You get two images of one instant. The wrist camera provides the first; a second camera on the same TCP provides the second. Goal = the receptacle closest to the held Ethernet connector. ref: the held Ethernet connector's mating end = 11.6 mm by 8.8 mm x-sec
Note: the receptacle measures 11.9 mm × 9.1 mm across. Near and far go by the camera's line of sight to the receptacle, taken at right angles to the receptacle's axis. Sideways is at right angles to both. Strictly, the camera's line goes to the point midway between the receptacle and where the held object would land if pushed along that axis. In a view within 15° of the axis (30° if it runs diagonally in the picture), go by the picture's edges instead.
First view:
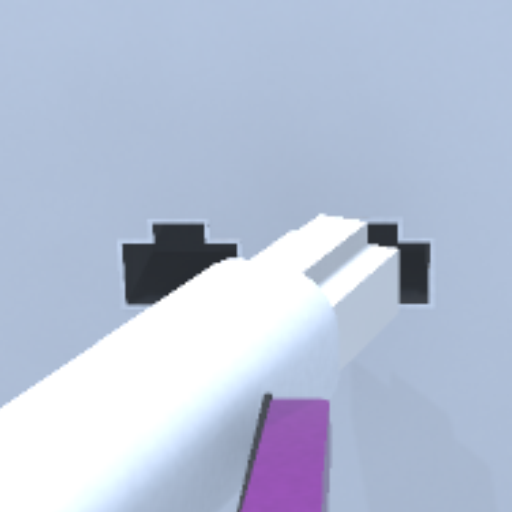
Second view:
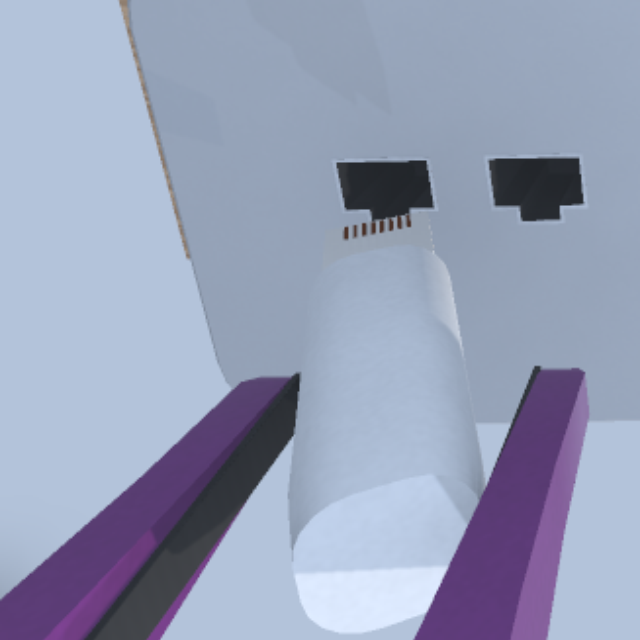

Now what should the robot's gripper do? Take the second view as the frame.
Swing the held Ethernet connector's rear end 16° left and 18° away from the camera, pivoting on its tip. Move the held Ethernet connector 0.0045 m left and 0.0010 m toward the camera. Then slide it straight in.
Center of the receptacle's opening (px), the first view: (372, 273)
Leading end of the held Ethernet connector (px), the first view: (345, 270)
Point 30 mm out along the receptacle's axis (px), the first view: (366, 418)
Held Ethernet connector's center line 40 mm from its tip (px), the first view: (91, 481)
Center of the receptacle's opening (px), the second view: (385, 185)
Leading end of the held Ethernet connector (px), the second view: (381, 243)
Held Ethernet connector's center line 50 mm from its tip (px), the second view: (393, 531)
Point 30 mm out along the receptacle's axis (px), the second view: (260, 315)
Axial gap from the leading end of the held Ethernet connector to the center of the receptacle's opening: 0.0085 m
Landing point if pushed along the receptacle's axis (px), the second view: (408, 211)
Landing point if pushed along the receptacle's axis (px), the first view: (348, 238)

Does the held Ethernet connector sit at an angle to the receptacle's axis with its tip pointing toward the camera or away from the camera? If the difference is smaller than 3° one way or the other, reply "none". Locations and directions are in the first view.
none

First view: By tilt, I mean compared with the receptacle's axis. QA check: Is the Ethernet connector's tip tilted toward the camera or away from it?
The tip is tilted 2° toward the camera.
